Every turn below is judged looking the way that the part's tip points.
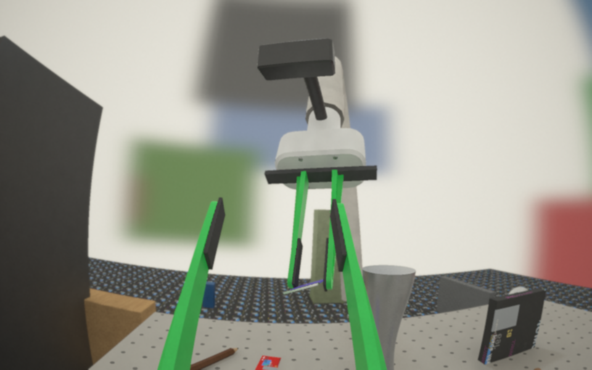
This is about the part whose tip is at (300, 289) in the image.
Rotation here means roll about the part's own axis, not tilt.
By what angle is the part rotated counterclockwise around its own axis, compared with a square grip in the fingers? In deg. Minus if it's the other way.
-17
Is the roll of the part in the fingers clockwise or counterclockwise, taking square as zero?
Clockwise
